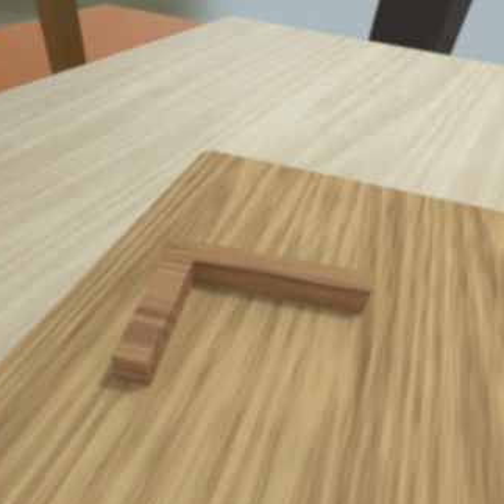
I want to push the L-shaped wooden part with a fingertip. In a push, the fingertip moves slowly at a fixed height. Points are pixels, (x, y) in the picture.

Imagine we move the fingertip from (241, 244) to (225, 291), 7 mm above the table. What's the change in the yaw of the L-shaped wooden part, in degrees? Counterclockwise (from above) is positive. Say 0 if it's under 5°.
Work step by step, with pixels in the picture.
In the picture, it goes mostly down.
The center of mass is at (224, 290).
The push's line passes through the center of mass.
Pushing down, through the center of mass, slides it with almost no turn.
Answer: 0
